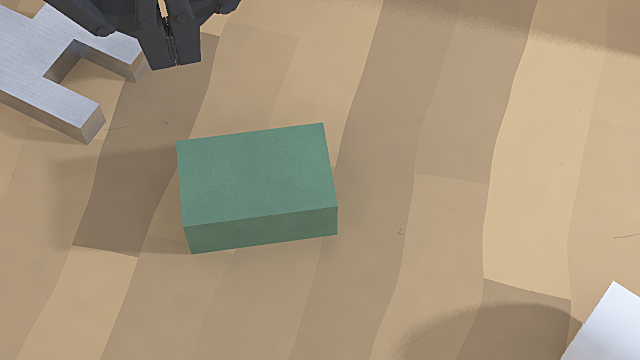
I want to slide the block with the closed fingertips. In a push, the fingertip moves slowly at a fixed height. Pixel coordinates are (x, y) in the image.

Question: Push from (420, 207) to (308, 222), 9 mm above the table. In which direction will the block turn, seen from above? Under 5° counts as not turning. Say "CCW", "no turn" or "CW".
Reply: CW
